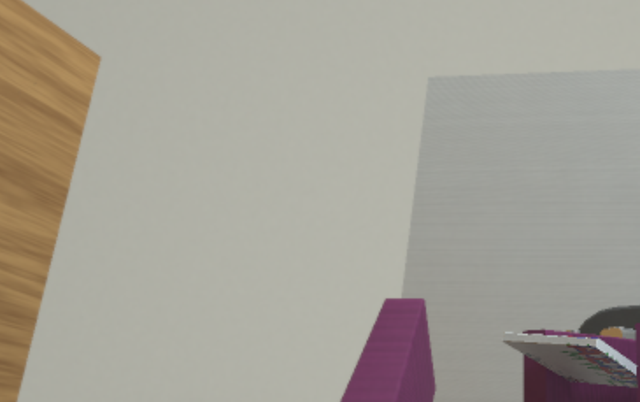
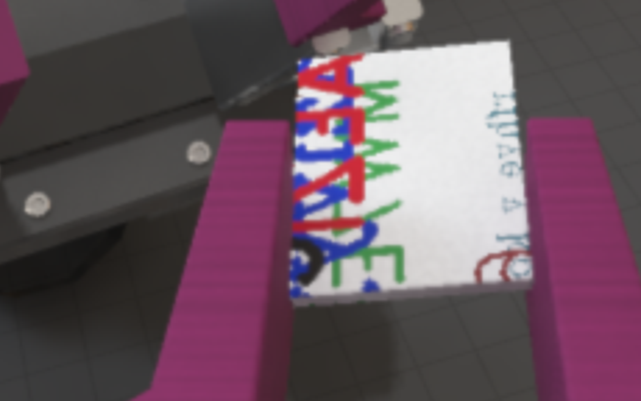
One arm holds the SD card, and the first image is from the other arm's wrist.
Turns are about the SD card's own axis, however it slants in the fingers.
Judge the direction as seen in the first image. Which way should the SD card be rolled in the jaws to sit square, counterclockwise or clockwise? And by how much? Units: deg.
Counterclockwise, 6°
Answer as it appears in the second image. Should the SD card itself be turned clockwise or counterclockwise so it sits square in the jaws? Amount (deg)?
Clockwise, 6°
